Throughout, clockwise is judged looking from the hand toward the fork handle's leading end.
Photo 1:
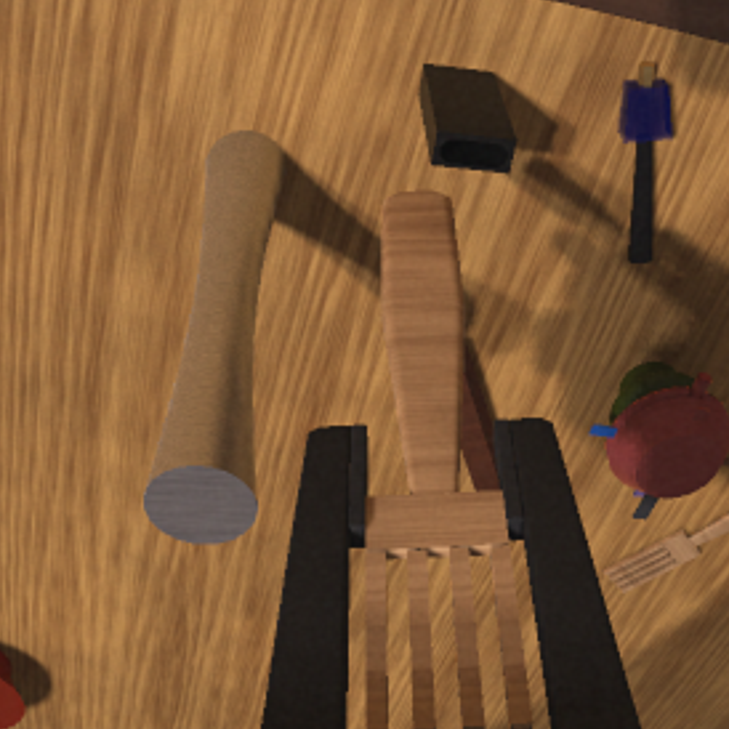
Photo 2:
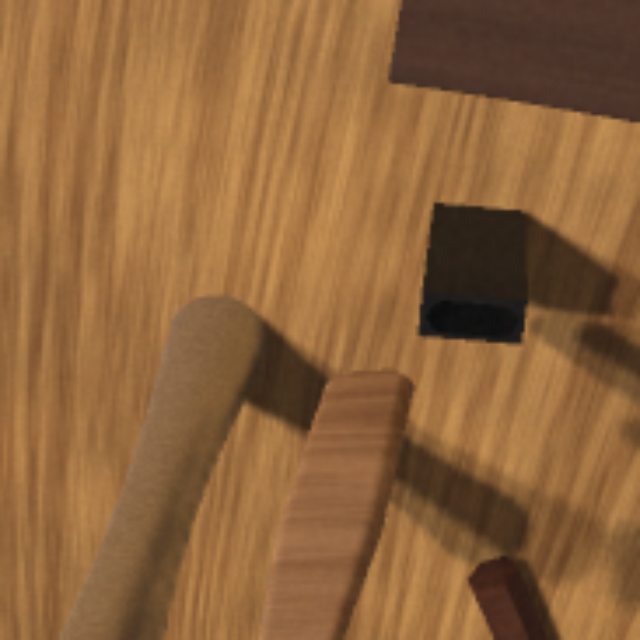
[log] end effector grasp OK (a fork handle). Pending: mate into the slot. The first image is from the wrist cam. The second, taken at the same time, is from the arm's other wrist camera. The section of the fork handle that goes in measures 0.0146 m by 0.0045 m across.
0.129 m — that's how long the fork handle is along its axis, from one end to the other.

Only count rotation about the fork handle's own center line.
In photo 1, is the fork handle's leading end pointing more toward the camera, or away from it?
away
